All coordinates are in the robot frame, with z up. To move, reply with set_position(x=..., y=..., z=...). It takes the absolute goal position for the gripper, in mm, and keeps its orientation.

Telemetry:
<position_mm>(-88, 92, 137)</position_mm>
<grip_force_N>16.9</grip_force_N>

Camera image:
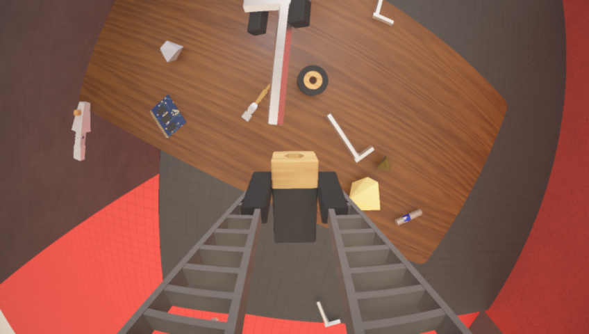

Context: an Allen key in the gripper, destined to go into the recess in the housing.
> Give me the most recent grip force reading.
16.9 N

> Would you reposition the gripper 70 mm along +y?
set_position(x=-88, y=162, z=137)
